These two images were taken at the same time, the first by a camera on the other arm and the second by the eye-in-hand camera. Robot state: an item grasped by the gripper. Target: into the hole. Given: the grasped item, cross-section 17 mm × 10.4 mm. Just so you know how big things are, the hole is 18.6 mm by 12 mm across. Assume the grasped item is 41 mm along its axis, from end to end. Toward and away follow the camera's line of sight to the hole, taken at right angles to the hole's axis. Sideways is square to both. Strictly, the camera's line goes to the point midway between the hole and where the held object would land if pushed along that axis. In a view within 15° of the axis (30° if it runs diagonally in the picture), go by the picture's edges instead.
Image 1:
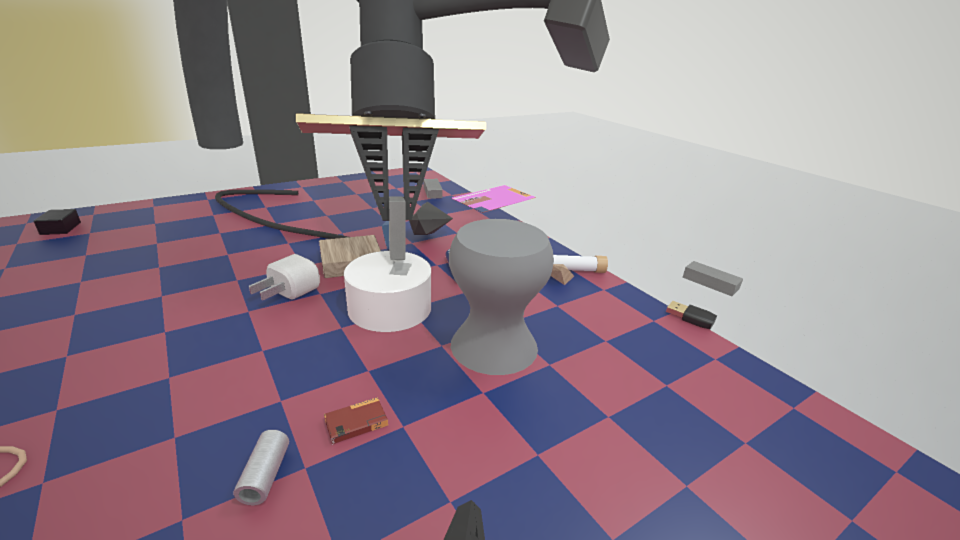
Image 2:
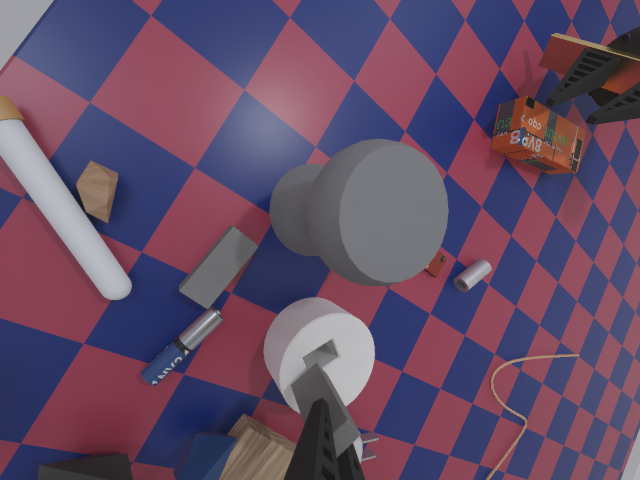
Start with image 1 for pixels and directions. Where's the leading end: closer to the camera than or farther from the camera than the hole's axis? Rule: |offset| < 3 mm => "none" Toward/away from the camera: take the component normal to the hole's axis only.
Farther
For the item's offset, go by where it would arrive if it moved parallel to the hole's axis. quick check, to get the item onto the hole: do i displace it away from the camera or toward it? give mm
toward the camera, 11.8 mm
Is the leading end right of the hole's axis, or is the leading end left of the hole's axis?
Left
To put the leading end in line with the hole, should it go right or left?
Right
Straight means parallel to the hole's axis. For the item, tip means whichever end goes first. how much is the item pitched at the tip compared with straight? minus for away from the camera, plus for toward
+8°
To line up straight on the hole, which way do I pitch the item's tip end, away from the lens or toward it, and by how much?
Away from the lens, 8°
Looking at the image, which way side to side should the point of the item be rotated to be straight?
Right
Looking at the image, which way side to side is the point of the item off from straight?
Left
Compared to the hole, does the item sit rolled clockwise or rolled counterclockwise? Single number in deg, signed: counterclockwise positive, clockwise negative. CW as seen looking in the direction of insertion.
16
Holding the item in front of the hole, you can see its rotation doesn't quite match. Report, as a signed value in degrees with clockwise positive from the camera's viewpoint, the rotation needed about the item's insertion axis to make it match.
+16 degrees
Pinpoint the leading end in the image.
x=397, y=256
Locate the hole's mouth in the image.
x=400, y=267
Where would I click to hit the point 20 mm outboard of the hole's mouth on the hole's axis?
x=399, y=241
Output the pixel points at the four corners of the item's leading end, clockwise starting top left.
x=389, y=252, x=404, y=252, x=405, y=259, x=390, y=260
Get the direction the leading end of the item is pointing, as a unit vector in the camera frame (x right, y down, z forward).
[-0.05, 0.94, 0.35]
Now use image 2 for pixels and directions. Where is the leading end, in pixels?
x=309, y=379
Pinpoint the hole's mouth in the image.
x=321, y=357
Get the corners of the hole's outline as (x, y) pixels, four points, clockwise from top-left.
x=302, y=358, x=332, y=339, x=339, y=357, x=310, y=376
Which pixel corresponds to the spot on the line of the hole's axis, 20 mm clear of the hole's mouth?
x=339, y=377
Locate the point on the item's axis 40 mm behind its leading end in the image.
x=337, y=441
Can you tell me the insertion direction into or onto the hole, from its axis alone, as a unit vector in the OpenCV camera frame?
[-0.43, -0.11, 0.90]
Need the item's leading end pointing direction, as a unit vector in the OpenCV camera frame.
[-0.31, -0.18, 0.94]
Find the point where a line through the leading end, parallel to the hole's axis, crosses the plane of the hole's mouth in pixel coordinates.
x=306, y=376
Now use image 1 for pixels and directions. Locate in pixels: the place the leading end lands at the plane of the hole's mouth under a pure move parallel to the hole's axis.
x=397, y=260
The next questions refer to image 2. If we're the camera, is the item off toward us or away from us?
away from us
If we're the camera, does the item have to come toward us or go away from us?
toward us
